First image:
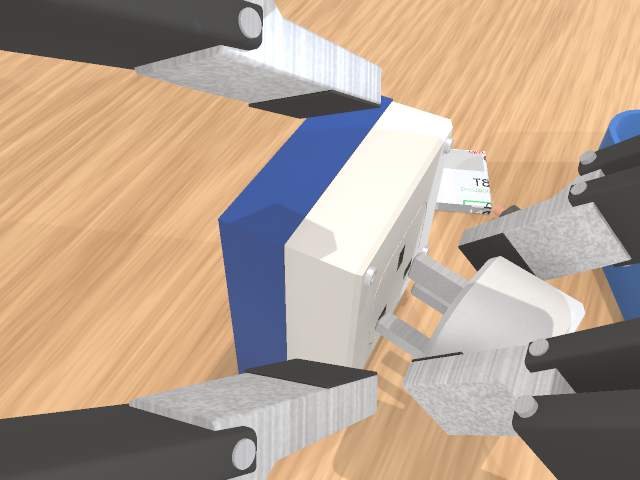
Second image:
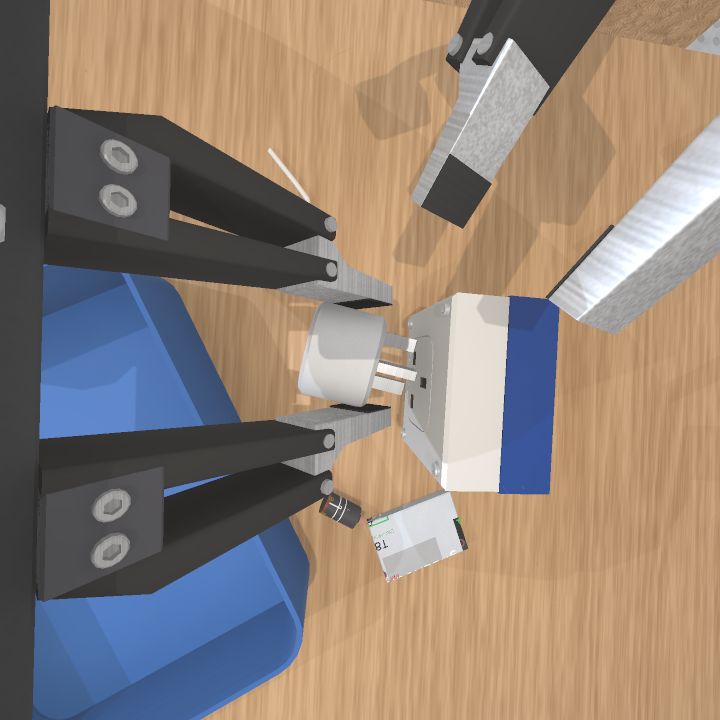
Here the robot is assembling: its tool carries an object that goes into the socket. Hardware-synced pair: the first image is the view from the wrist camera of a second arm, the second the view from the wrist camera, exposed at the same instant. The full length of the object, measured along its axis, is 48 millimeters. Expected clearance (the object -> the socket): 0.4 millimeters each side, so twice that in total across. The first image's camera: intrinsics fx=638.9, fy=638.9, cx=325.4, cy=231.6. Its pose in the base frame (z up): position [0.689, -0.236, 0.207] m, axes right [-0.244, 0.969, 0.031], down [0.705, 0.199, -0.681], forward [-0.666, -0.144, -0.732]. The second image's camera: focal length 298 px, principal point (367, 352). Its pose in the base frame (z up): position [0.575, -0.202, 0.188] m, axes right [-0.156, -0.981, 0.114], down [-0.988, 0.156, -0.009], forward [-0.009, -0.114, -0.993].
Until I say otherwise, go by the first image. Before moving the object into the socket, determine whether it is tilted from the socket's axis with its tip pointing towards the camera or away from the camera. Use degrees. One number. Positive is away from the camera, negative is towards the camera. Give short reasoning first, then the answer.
If it were straight, the object would be seen about 82° from end-on
It's seen about 78° from end-on
Its rear end leans 82 - 78 = 4° towards the camera, so its tip points away from the camera
So: 4
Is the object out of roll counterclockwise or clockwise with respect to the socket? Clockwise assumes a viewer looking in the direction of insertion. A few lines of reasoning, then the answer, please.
Across its tip, its midline runs from (397, 305) to (416, 254)
Matched to the socket, that would run from (400, 302) to (413, 257)
So it's rolled about 10° clockwise
So: Clockwise
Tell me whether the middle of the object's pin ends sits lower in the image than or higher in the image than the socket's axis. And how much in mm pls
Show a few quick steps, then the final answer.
Tip at (406, 280), socket at (398, 273)
Gap along the axis ≈ 4.3 mm
Pushed straight in, it lands at (393, 275)
Its miss has a component of 4.0 px down in the image
Scale that way ≈ 3.17 px/mm
Offset = 4.0 / 3.17 = 1.3 mm
So: Lower, 1.3 mm
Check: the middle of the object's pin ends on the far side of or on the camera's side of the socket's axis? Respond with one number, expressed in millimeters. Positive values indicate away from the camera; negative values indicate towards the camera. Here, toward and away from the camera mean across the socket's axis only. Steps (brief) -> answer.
The first image: tip at (406, 280), socket at (398, 273)
The second image: tip at (412, 371), socket at (418, 381)
Let g be the gap along the axis, d the offset away from the first image's camera, and s the offset downward in the first image
s ≈ 1.3 mm
In the first image it looks 3.3 mm out along the axis: 0.99 g + 0.16 d = 3.3
In the second image it looks -4.4 mm across the axis (down is positive): 0.57 d - 0.82 s = -4.4
Solving: g = 4.3 mm, d = -5.8 mm
So: -5.8
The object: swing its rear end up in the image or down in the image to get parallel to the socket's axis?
Up
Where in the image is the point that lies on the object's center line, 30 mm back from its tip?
(492, 335)
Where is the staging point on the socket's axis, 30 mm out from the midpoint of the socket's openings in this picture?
(488, 309)
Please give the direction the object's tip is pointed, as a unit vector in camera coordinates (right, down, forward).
[-0.79, -0.50, 0.35]
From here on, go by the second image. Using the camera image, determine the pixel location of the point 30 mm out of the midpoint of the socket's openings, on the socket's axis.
(356, 377)
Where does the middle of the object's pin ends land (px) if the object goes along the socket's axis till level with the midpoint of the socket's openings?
(421, 372)
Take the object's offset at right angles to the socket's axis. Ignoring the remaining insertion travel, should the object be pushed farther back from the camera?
Yes.
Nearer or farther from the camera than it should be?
nearer
